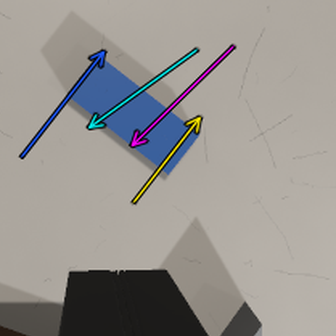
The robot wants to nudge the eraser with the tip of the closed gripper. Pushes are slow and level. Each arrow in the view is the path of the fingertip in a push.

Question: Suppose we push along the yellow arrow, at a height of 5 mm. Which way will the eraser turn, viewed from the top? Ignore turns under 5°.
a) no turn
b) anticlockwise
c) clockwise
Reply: b
